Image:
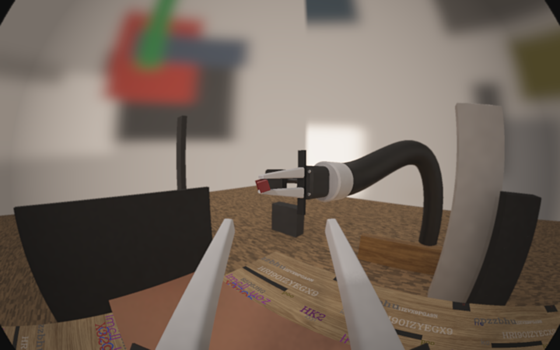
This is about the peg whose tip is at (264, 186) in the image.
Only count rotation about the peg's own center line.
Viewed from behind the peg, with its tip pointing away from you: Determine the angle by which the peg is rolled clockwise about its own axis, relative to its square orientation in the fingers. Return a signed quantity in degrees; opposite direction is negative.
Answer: 17

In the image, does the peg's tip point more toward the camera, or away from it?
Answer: toward

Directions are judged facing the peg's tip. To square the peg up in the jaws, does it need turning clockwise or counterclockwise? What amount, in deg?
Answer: 17° clockwise

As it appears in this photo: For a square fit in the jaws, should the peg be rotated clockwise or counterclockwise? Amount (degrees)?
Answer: 17° clockwise
